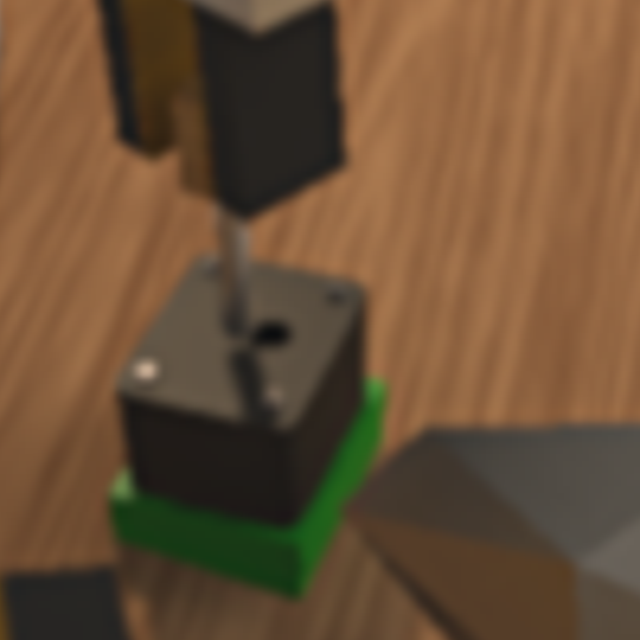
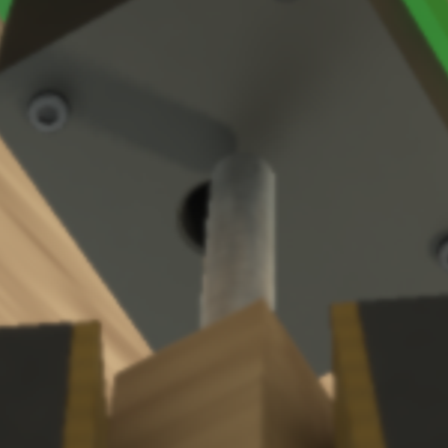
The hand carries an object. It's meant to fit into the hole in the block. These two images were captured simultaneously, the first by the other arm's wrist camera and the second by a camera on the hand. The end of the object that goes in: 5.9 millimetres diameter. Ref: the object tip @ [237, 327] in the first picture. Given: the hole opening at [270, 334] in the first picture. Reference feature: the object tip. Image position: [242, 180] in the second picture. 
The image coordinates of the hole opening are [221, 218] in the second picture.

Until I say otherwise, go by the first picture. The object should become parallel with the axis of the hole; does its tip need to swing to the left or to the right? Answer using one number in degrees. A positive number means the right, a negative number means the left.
+1.2

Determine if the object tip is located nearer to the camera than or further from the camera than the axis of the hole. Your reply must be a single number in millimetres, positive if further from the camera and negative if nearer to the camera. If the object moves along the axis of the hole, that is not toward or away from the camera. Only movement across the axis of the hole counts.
-2

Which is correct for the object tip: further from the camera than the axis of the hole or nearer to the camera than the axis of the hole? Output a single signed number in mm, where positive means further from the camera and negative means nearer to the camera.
-2

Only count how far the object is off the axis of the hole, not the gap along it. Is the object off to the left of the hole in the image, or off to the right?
It's off to the left.

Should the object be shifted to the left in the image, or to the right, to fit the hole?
It should be shifted to the right.

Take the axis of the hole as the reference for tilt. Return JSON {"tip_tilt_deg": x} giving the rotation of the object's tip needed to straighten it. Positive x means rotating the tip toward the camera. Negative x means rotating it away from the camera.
{"tip_tilt_deg": 1.7}

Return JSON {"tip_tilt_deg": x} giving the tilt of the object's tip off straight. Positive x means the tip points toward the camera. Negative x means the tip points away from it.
{"tip_tilt_deg": -1.7}

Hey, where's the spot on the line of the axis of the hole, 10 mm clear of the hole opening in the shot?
[267, 294]

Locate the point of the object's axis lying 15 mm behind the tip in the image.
[234, 267]

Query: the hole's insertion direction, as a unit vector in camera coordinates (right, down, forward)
[0.14, 0.81, 0.57]

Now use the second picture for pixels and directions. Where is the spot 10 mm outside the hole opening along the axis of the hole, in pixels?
[222, 271]

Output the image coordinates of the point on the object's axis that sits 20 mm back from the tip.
[237, 291]

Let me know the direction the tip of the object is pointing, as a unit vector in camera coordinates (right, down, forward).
[-0.02, -0.32, 0.95]

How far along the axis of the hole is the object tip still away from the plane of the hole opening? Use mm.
4 mm

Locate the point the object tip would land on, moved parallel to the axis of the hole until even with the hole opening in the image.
[242, 162]

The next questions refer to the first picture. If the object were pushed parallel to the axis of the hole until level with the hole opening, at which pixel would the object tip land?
[239, 343]

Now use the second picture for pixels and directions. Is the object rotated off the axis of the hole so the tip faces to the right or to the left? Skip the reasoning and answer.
right

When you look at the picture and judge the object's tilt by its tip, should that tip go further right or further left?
The tip should go further left.
